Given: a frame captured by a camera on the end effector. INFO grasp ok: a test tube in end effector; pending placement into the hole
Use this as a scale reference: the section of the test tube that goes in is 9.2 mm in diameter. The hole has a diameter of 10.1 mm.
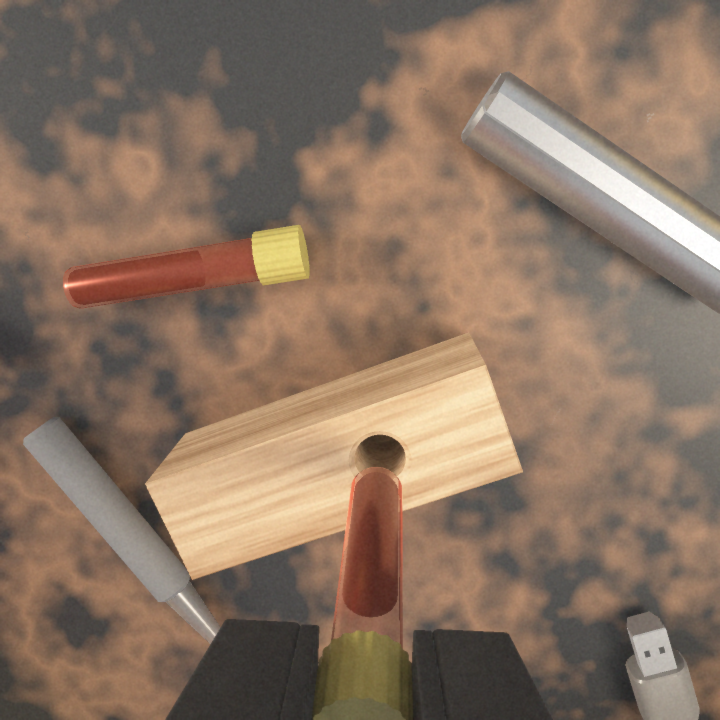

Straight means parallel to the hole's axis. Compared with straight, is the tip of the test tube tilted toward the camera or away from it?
The tip is tilted 6.4° toward the camera.

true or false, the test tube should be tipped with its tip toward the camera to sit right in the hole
false

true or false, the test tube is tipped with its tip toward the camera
true
